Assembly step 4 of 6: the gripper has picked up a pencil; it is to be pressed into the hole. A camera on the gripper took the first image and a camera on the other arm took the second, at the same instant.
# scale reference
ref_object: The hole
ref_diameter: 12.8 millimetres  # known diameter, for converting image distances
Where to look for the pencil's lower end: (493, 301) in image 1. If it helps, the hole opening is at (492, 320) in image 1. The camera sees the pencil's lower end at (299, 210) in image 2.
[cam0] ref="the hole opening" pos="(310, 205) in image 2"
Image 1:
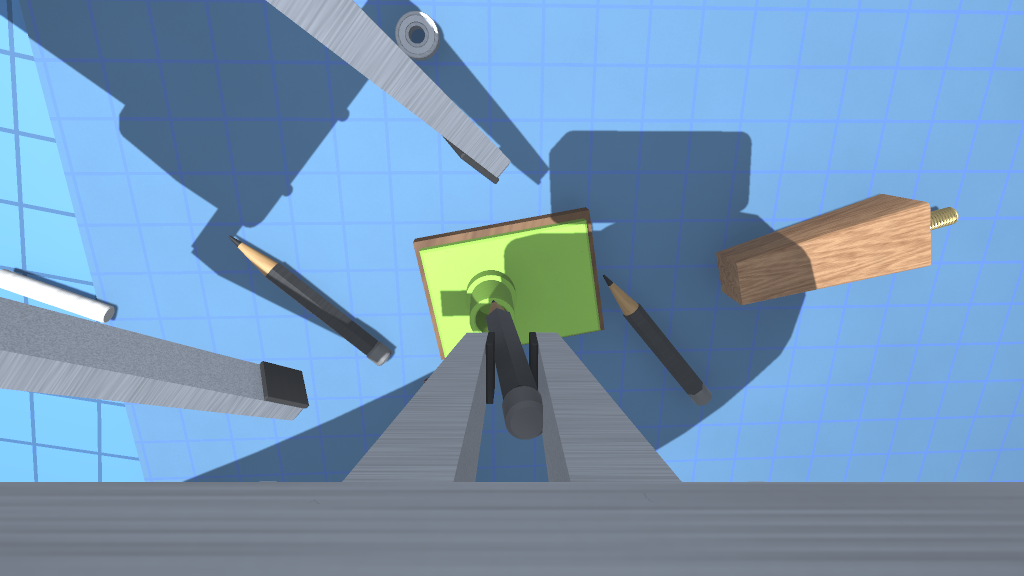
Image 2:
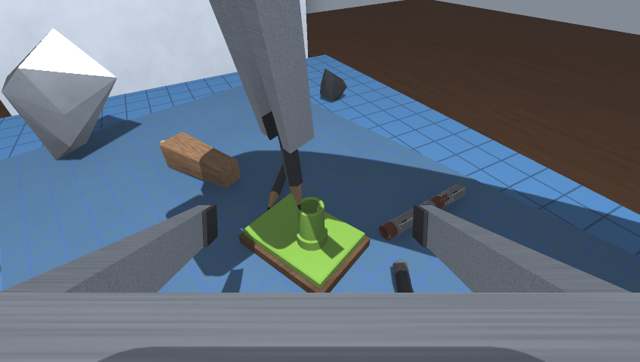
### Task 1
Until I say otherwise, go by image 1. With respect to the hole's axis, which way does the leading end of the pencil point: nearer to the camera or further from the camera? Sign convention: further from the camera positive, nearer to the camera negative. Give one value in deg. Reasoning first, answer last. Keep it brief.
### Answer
If it were straight, the pencil would be seen about 20° from end-on
It's seen about 18° from end-on
Its tail end leans 20 - 18 = 2° nearer to the camera, so its leading end points further from the camera
=> +2
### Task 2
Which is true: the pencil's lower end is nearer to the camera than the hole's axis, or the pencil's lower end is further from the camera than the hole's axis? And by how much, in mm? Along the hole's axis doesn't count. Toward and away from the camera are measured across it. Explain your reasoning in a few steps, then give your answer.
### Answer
Image 1: leading end at (493, 301), hole at (492, 320)
Image 2: leading end at (299, 210), hole at (310, 205)
Let g be the gap along the axis, d the offset away from image 1's camera, and s the offset to the right in image 1
s ≈ 0.8 mm
In image 1 it looks -6.9 mm out along the axis: 0.37 g + 0.93 d = -6.9
In image 2 it looks -2.3 mm out along the axis: 0.73 g + 0.45 d + 0.52 s = -2.3
Solving: g = 1.1 mm, d = -7.9 mm
=> 7.9 mm nearer
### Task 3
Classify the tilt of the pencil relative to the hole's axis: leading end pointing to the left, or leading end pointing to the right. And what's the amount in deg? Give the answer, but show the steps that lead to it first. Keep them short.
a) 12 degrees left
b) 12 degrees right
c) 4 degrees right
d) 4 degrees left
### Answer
Leading end at (493, 301)
50 mm back along its center line: (508, 355)
If it were straight, that would be at (497, 362)
The difference has a component of 11.6 px to the right
At about 3.63 px/mm, that's 11.6 / 3.63 = 3.2 mm
Its tail end leans asin(3.2 / 50) = 4° that way, so its leading end points to the left
=> d
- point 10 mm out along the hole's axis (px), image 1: (493, 330)
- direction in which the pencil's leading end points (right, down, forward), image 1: [-0.12, -0.27, 0.95]
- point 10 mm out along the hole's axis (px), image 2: (309, 193)
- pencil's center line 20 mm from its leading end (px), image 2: (295, 184)
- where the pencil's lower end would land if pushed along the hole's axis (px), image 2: (300, 211)
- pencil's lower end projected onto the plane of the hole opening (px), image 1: (493, 300)
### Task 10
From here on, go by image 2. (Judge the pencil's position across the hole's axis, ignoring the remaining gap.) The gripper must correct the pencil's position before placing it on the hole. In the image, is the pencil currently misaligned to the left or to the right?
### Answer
To the left
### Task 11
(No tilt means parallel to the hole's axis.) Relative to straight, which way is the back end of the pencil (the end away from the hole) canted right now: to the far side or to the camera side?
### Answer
Far side
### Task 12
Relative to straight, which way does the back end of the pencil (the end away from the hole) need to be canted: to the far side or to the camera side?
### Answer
Camera side
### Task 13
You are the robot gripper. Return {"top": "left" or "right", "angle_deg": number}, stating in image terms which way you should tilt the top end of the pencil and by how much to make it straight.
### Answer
{"top": "right", "angle_deg": 4}
